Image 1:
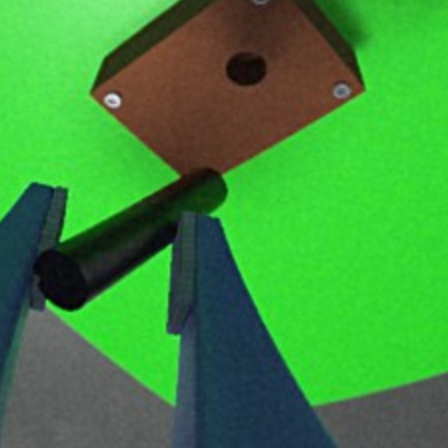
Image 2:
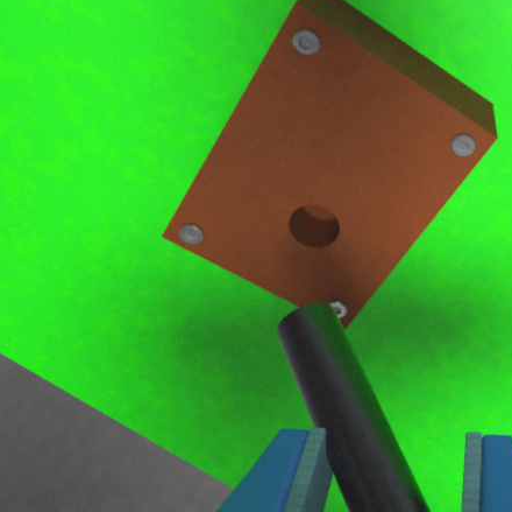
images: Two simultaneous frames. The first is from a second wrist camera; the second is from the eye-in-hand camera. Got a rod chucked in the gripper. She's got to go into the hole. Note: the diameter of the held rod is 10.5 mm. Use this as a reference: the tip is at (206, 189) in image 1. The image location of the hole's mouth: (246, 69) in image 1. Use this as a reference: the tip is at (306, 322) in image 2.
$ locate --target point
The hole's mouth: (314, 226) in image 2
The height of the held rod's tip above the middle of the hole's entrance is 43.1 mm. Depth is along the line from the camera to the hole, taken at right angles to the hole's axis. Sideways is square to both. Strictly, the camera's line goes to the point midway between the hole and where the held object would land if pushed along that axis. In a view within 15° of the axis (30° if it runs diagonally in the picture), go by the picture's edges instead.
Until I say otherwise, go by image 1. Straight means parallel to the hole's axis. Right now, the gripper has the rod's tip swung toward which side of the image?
Right
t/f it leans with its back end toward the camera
true
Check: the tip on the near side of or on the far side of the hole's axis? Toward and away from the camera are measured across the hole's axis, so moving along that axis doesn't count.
Far side
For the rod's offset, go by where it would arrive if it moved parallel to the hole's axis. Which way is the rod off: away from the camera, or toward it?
away
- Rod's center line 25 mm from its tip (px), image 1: (150, 225)
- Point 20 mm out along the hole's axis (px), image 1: (245, 112)
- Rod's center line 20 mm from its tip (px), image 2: (349, 420)
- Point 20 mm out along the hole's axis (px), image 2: (296, 276)
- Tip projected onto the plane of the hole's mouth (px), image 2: (342, 202)
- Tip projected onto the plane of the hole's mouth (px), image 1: (216, 81)
